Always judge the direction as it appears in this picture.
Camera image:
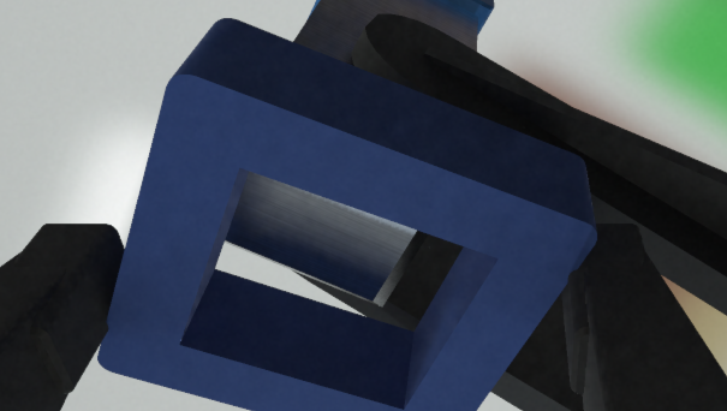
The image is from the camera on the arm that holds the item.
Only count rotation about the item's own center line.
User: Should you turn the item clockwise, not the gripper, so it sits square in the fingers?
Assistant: No
